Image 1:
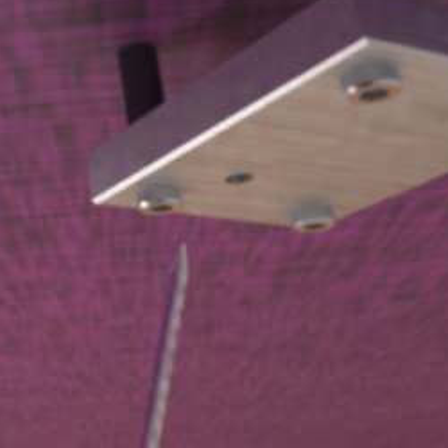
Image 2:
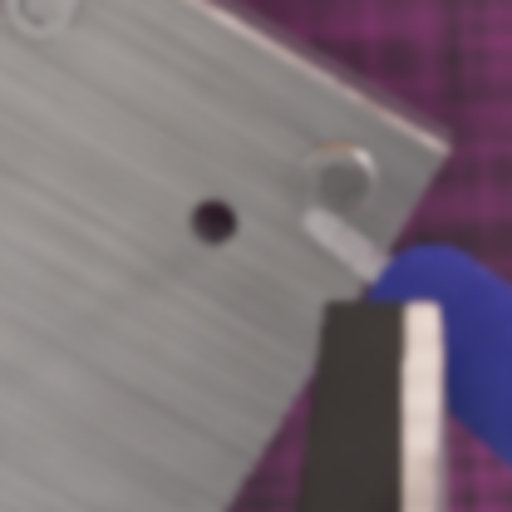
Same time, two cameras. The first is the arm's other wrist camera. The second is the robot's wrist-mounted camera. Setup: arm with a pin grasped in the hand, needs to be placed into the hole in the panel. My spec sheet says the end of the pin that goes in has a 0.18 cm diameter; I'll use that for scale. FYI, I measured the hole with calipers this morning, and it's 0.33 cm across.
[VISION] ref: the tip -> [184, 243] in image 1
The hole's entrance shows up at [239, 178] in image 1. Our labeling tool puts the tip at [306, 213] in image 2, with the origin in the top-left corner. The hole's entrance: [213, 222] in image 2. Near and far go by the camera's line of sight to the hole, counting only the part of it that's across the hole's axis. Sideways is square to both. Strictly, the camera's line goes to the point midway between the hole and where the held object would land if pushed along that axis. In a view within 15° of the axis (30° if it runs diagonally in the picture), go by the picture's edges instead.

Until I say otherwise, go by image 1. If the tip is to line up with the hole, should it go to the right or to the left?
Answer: Right
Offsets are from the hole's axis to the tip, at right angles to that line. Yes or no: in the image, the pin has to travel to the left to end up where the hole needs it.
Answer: No
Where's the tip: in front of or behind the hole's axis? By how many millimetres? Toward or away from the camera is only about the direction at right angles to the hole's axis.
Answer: 1.1 mm behind
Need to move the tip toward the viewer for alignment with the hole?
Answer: Yes
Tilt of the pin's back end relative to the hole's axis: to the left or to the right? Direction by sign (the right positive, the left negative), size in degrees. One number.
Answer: -20.5
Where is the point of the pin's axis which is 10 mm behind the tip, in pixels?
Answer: [166, 345]
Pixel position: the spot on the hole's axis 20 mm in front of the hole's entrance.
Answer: [284, 392]
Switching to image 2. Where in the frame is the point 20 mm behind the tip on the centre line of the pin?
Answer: [395, 283]
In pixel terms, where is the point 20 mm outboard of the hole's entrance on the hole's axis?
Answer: [173, 307]
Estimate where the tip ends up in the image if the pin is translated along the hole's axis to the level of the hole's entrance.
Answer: [313, 192]
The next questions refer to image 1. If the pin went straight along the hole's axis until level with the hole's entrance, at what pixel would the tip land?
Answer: [175, 189]
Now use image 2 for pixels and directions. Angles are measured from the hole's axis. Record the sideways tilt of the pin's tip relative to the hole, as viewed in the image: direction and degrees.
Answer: Left, 17.7°
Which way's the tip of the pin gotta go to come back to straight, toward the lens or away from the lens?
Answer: Toward
